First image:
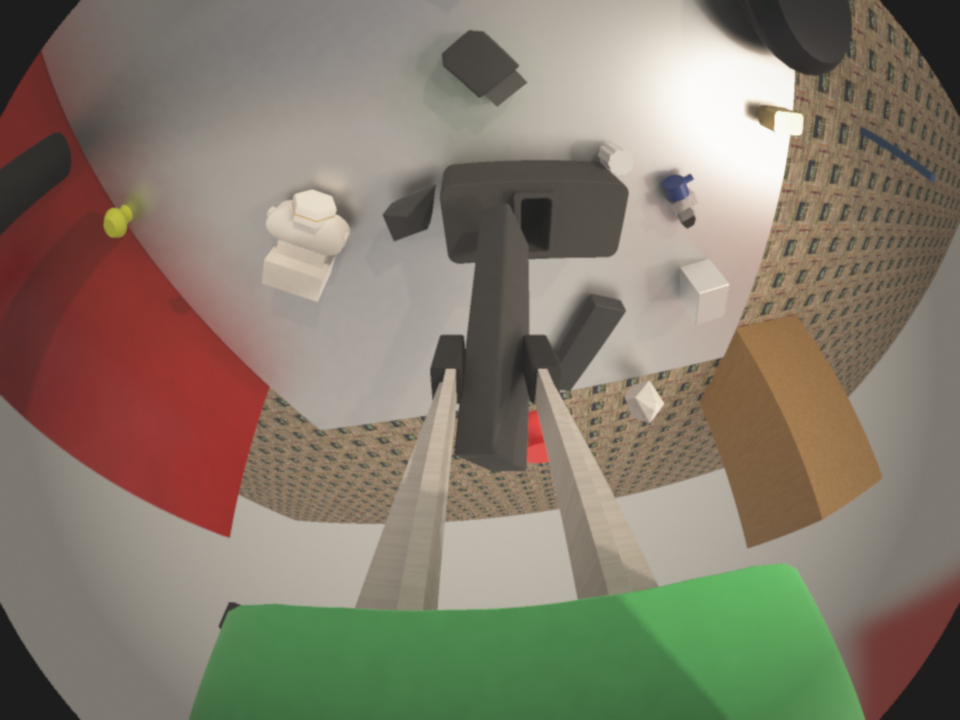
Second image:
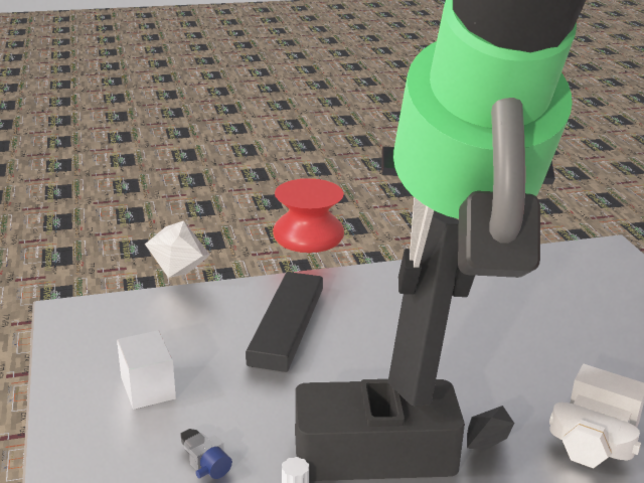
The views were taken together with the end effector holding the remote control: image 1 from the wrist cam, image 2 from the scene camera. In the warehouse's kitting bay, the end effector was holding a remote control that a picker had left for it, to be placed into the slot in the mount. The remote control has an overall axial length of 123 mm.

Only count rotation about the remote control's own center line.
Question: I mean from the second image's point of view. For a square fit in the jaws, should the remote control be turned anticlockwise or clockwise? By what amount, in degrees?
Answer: Clockwise, 24°

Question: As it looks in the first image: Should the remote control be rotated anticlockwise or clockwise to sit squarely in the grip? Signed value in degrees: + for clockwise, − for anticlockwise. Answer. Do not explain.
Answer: 24

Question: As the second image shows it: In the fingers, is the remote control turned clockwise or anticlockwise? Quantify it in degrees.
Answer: Anticlockwise, 24°

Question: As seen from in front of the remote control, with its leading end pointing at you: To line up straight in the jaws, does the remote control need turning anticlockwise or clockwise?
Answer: Anticlockwise
